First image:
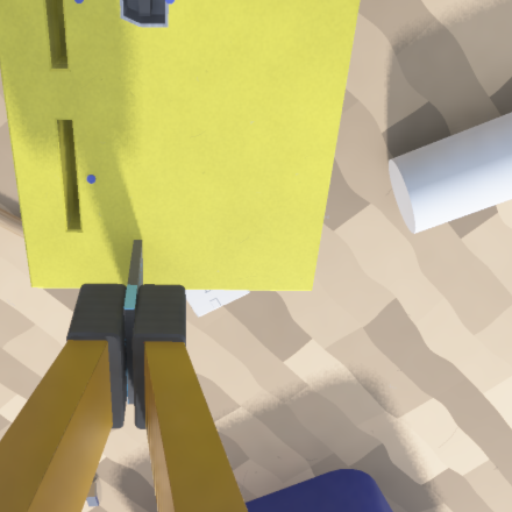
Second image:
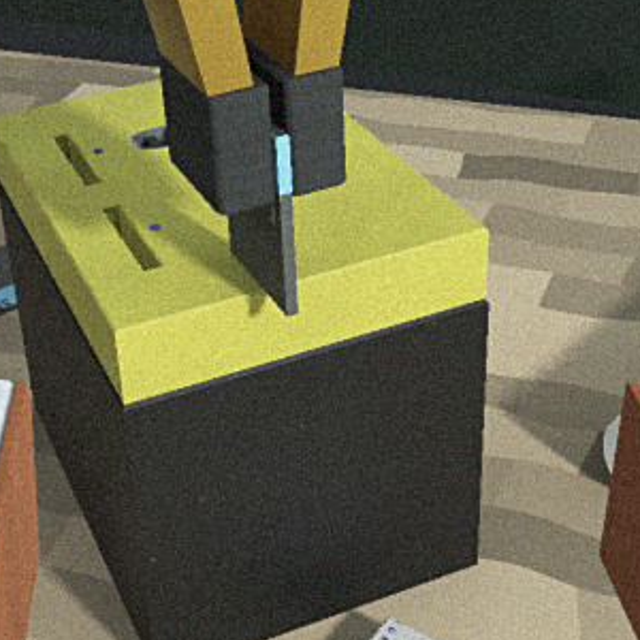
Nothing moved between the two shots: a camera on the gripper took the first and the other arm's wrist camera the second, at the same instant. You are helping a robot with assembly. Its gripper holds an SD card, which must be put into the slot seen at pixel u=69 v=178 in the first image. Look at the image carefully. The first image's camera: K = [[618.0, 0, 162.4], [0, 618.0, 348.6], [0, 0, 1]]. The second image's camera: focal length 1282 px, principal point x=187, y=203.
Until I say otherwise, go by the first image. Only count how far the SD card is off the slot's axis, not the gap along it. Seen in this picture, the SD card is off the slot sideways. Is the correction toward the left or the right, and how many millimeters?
Toward the left, 21 mm
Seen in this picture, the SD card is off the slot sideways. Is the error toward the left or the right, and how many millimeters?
Toward the right, 21 mm
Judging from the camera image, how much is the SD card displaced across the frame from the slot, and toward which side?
21 mm toward the right
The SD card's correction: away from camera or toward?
Toward the camera.
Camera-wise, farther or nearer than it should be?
Farther
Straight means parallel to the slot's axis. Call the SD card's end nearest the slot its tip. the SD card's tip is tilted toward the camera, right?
no
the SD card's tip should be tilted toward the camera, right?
yes
